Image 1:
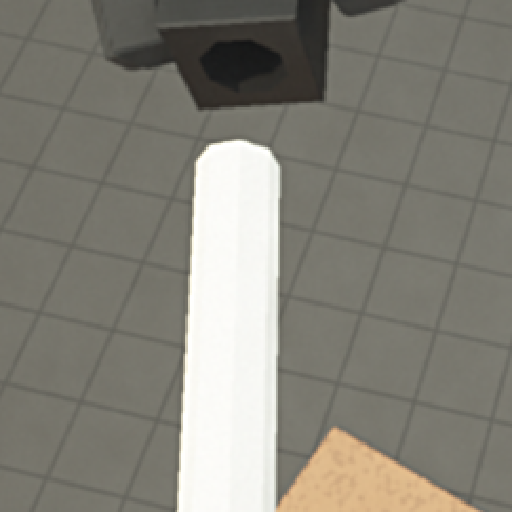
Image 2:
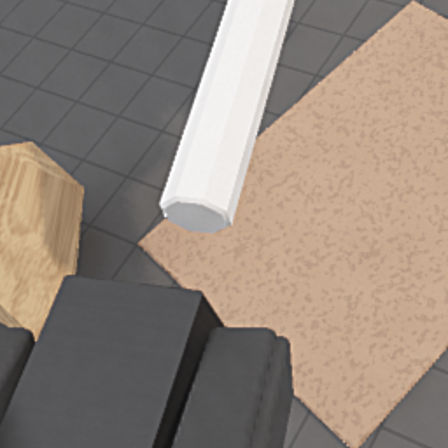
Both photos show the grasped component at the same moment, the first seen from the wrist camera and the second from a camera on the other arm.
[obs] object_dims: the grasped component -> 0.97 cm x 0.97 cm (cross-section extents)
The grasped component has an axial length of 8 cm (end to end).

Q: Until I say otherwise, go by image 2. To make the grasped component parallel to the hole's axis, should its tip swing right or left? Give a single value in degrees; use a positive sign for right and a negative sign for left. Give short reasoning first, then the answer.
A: Tip at [195, 217]
30 mm back along its center line: [245, 55]
If it were straight, that would be at [252, 53]
The difference has a component of 6.5 px left
At about 6.24 px/mm, that's 6.5 / 6.24 = 1.0 mm
Its back end leans asin(1.0 / 30) = 2° that way, so its tip points right
Answer: -2
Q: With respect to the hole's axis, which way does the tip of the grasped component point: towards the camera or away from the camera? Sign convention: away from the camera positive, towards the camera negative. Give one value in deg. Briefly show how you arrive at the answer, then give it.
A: Tip at [195, 217]
30 mm back along its center line: [245, 55]
If it were straight, that would be at [252, 53]
The difference has a component of 3.6 px away from the camera
At about 3.42 px/mm, that's 3.6 / 3.42 = 1.1 mm
Its back end leans asin(1.1 / 30) = 2° that way, so its tip points towards the camera
Answer: -2
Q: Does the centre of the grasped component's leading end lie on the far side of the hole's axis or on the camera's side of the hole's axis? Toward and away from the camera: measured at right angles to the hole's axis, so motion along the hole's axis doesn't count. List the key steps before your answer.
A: Image 2: tip at [195, 217], hole at [157, 311]
Image 1: tip at [238, 161], hole at [244, 67]
Let g be the gap along the axis, d the offset away from image 2's camera, and s the offset to the right in image 2
s ≈ 0.6 mm
In image 2 it looks 13.6 mm out along the axis: 0.95 g - 0.32 d = 13.6
In image 1 it looks 12.5 mm out along the axis: 0.78 g + 0.45 d + 0.43 s = 12.5
Solving: g = 14.8 mm, d = 1.5 mm
Answer: Far side
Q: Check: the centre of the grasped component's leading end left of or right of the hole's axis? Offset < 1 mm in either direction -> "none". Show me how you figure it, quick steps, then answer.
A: Tip at [195, 217], hole at [157, 311]
Gap along the axis ≈ 14.8 mm
Pushed straight in, it lands at [160, 315]
Its miss has a component of 4.8 px right
Scale that way ≈ 7.6 px/mm
Offset = 4.8 / 7.6 = 0.6 mm
Answer: none
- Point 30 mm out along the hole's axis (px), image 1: [226, 254]
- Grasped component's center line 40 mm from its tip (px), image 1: [229, 445]
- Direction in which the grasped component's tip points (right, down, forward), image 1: [-0.10, -0.87, 0.48]
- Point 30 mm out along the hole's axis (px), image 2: [223, 124]
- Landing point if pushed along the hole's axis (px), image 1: [247, 73]
